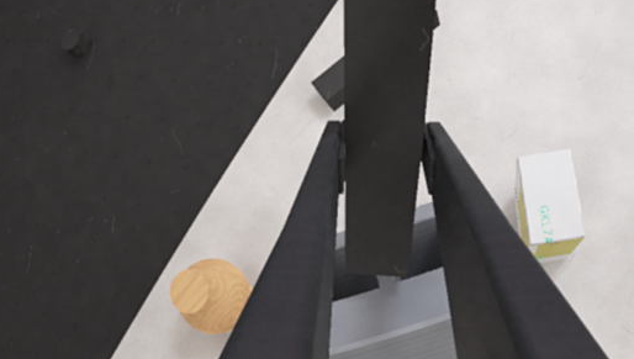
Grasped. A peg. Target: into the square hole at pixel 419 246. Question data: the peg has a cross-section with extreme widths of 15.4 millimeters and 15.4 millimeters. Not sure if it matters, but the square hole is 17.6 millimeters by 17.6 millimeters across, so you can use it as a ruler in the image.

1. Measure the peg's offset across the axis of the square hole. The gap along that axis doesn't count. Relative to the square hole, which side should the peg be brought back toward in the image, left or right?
Right

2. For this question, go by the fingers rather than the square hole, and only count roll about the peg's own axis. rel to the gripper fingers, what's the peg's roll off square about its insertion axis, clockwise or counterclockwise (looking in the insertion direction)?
clockwise

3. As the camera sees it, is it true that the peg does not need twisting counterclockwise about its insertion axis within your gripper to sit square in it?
No

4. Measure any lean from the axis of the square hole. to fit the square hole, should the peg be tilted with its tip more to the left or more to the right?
right

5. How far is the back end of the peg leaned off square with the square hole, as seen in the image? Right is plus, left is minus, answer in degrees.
16°

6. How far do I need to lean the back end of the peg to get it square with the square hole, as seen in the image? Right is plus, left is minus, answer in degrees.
-16°

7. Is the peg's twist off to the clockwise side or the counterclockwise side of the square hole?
clockwise

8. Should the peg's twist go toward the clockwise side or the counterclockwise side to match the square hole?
counterclockwise

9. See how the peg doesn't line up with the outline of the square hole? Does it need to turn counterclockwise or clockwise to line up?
counterclockwise

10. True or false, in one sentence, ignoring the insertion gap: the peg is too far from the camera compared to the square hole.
False, it is not too far from the camera.

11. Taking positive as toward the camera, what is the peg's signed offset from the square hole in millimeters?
+4.2 mm

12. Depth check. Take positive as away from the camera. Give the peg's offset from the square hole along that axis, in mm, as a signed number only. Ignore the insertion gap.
-4.2
